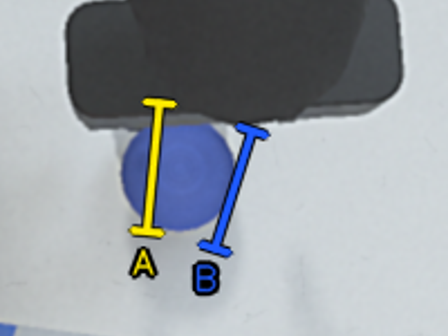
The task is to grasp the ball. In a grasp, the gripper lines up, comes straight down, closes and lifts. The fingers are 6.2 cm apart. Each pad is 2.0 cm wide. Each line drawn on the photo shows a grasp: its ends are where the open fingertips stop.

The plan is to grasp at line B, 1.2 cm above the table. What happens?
A finger catches its edge, and pushes it aside.
